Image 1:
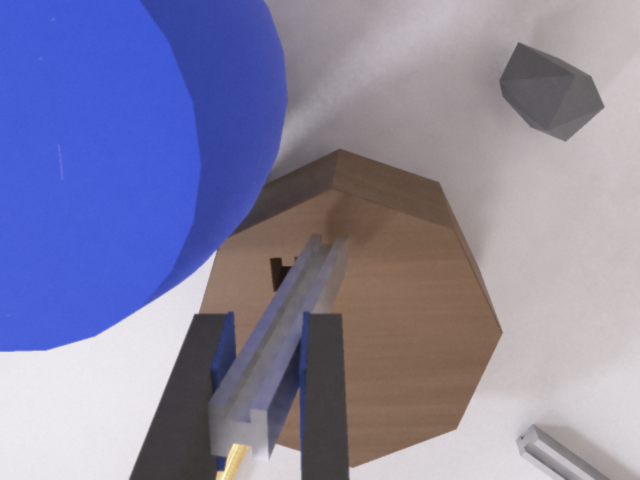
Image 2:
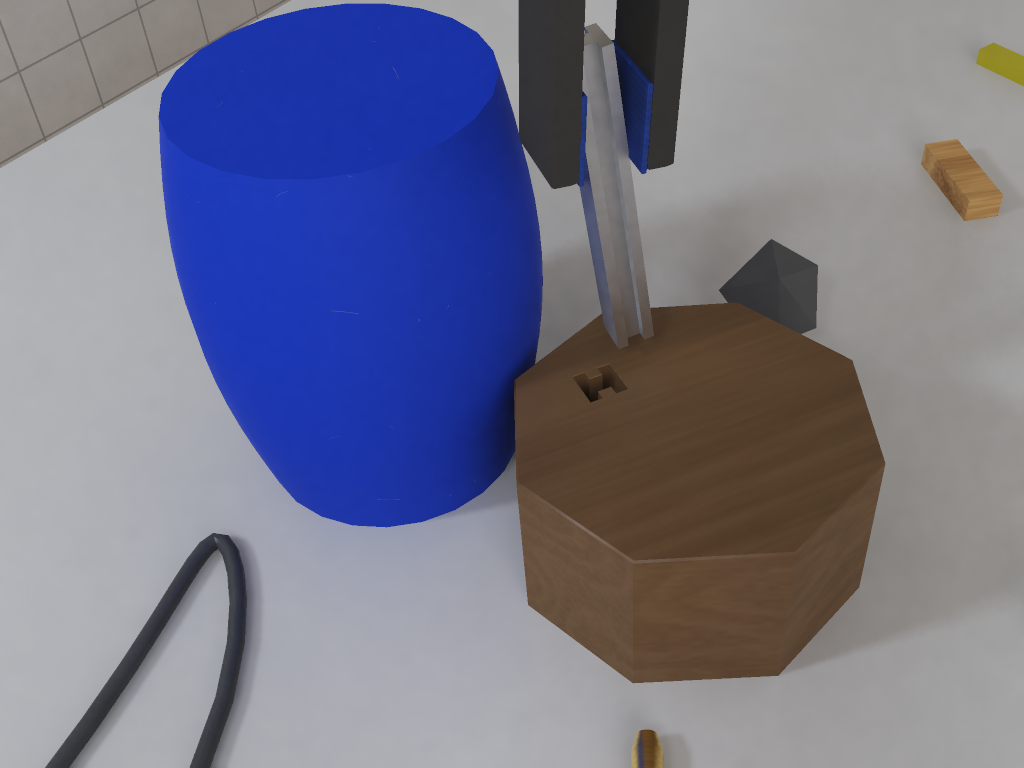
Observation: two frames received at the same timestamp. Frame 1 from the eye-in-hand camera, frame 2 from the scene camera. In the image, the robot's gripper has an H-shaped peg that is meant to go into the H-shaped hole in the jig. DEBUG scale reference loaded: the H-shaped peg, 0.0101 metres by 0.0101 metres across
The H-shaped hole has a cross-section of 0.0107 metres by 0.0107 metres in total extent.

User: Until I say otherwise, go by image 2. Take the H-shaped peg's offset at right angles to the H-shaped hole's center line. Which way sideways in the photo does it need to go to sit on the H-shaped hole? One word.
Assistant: left
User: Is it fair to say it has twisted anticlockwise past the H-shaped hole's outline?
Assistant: No
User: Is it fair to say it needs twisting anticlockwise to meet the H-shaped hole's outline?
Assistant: Yes
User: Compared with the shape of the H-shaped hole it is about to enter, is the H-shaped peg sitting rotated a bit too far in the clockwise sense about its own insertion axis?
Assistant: Yes
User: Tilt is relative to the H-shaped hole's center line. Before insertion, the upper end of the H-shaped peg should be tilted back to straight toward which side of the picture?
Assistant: Right
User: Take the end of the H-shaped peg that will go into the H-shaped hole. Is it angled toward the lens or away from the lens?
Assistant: Away from the lens
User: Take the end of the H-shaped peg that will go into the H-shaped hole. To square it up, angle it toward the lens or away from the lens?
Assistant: Toward the lens
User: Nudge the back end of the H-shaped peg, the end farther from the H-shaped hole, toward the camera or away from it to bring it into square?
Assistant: Away from it
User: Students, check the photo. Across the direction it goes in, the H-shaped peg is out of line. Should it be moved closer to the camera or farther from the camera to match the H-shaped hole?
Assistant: Closer
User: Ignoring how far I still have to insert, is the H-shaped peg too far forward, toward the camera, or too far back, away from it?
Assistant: It's too far back.
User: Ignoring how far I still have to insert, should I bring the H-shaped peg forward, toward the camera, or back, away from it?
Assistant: I should bring it forward.
